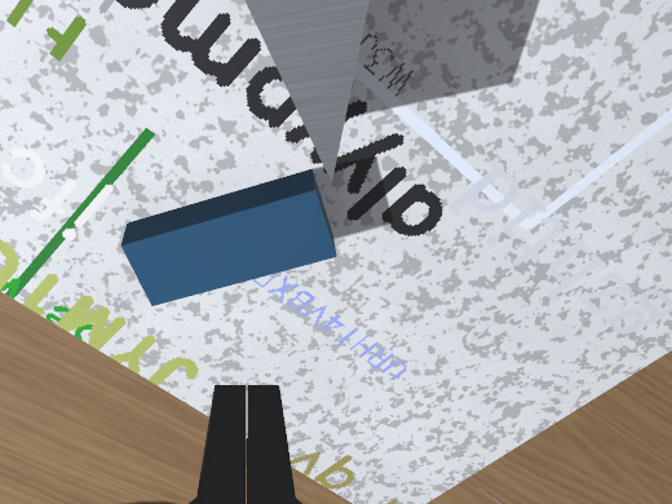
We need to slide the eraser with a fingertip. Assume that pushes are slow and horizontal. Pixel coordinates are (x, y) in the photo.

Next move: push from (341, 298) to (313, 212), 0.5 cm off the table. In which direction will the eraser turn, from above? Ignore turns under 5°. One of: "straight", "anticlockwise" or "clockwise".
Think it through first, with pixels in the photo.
In the photo, it goes mostly up.
The center of mass is at (229, 239).
The push's line passes right of the center of mass.
Pushing up, right of the center of mass, turns it counterclockwise.
Answer: anticlockwise
